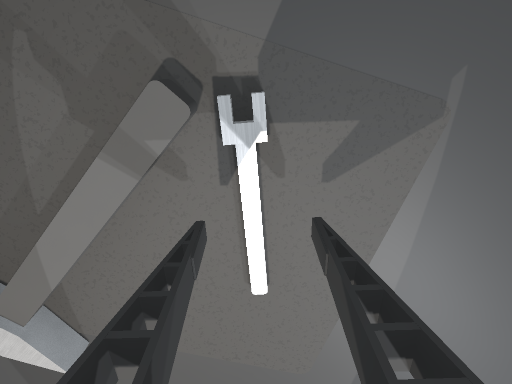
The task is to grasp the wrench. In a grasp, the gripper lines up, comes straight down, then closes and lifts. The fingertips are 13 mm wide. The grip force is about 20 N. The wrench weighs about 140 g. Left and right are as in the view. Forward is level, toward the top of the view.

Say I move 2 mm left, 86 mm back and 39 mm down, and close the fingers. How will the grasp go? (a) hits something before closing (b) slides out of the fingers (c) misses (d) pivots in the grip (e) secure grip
e

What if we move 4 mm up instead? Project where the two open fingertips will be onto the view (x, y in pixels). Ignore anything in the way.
[205, 234] and [312, 230]
